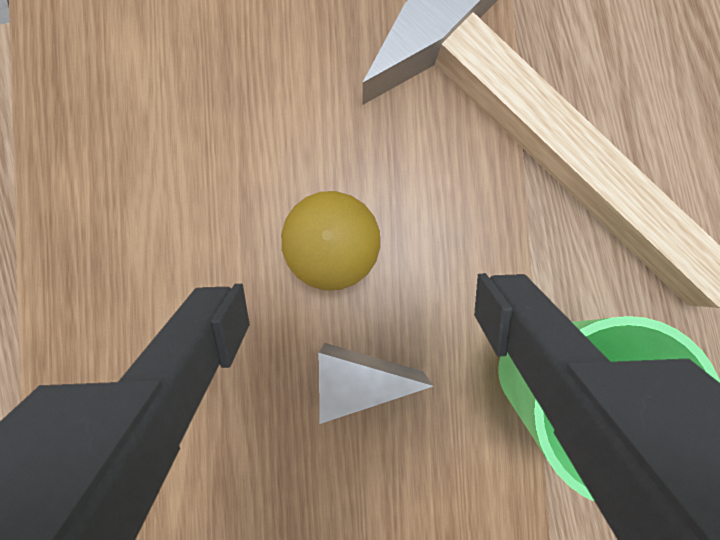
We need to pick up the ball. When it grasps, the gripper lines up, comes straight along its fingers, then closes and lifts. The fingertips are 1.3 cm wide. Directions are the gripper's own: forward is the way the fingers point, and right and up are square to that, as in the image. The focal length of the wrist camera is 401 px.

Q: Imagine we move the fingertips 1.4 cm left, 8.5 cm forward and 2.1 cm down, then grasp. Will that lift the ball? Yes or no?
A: No

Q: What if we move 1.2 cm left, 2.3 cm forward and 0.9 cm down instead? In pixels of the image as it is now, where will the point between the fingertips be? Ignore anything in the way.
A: (323, 292)

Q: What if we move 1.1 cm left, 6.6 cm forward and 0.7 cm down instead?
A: (332, 243)
